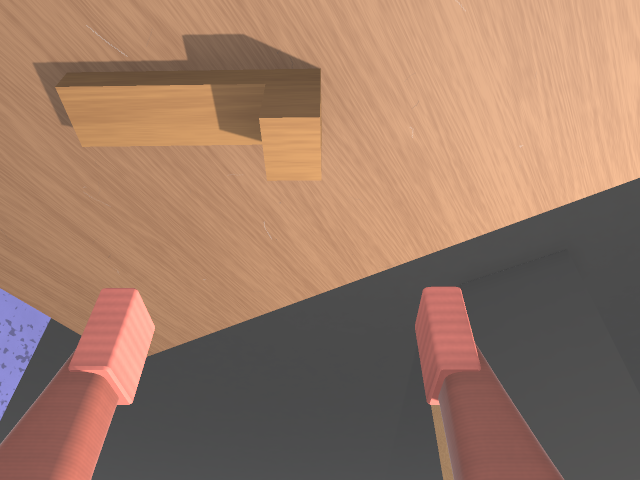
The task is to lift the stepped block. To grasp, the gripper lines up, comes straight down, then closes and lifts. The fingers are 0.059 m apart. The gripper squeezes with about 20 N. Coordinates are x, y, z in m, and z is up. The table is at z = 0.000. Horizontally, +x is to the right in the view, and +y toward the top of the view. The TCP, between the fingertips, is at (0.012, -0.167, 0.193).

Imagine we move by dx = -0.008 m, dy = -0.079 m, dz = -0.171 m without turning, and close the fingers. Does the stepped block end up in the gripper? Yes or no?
Yes

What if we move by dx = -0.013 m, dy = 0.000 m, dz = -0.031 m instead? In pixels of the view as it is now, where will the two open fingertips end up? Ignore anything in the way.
(128, 213) and (350, 211)

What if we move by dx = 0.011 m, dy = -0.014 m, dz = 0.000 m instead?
(209, 343) and (456, 343)
